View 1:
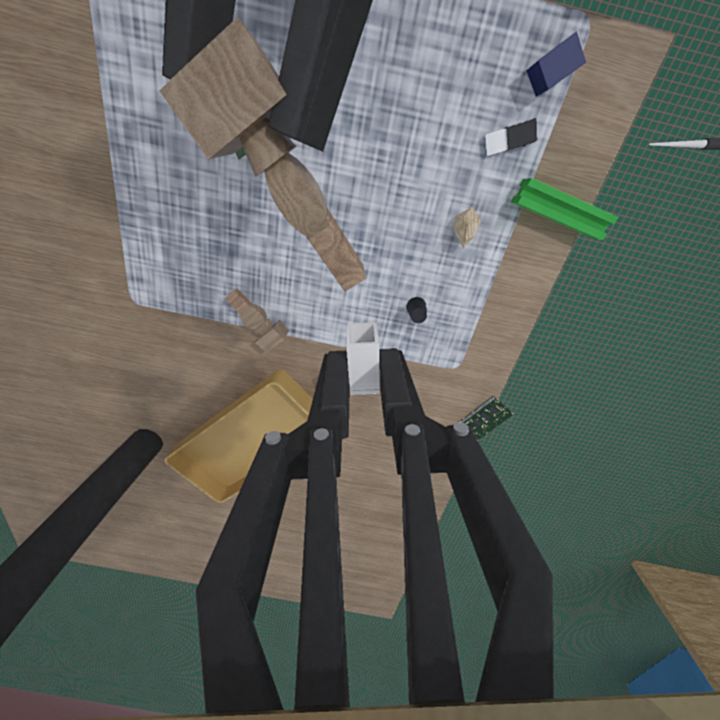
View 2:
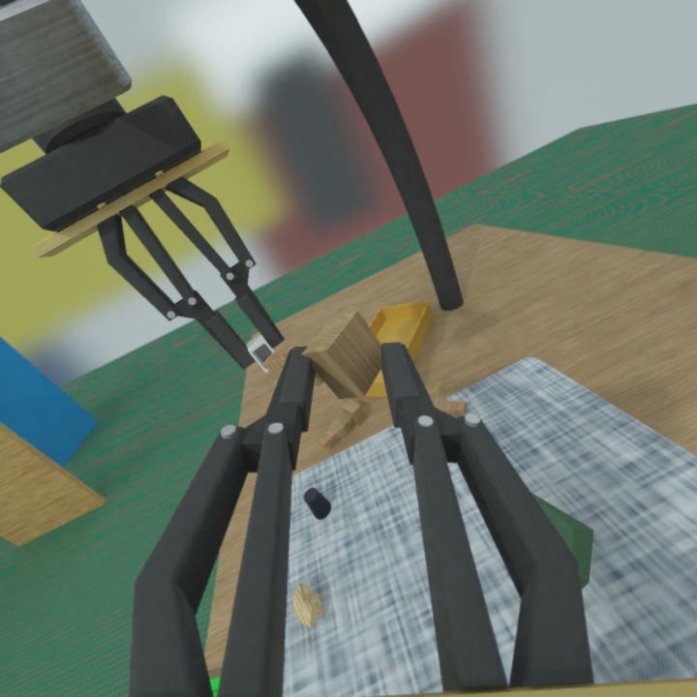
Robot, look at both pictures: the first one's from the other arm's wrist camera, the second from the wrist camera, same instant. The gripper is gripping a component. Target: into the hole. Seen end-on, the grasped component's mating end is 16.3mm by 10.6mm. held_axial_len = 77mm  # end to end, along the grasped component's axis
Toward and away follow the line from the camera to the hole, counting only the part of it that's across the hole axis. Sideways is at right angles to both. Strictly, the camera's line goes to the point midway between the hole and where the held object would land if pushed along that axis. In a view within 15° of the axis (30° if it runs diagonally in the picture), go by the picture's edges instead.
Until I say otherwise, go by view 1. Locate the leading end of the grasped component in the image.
(354, 278)
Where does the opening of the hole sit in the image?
(362, 333)
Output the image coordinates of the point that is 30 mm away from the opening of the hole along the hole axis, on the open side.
(359, 267)
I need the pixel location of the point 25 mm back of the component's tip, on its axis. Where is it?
(319, 224)
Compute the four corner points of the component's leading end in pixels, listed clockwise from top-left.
(343, 277), (363, 265), (366, 278), (345, 291)
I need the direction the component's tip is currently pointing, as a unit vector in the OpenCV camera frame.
[0.52, 0.68, 0.52]
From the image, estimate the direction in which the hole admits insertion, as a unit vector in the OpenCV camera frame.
[0.04, 0.83, 0.55]
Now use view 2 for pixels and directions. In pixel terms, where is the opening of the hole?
(265, 356)
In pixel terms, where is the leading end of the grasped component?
(275, 367)
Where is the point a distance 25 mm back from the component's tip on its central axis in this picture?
(297, 363)
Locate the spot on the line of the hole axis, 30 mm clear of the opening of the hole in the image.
(271, 368)
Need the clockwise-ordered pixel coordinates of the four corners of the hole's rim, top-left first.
(251, 352), (264, 343), (278, 360), (266, 370)
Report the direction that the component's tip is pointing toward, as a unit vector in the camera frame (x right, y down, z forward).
[-0.68, 0.14, 0.72]
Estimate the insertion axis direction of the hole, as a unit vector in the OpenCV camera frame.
[-0.37, -0.21, 0.90]
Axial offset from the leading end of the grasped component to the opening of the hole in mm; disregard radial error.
24.8 mm
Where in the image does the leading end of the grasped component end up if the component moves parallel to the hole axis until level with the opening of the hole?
(270, 357)
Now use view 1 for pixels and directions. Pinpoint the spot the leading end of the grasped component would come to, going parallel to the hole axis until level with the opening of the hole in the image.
(357, 330)
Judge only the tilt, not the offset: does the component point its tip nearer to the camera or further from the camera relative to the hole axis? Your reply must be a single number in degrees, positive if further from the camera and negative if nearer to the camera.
+2
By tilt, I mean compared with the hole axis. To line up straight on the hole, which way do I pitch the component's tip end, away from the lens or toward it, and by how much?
Toward the lens, 2°
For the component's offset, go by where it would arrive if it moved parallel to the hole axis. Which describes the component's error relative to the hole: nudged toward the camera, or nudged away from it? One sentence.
It's nudged away from the camera.
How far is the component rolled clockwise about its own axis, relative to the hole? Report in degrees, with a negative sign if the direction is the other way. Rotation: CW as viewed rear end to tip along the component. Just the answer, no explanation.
-3
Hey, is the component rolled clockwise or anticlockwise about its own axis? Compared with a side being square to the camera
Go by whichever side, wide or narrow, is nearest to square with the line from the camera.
Clockwise
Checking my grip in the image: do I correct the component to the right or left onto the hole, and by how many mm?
Right, 2.1 mm
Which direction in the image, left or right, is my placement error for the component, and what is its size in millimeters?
Left, 2.1 mm
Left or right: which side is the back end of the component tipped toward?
Left
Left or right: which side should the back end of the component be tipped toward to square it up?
Right
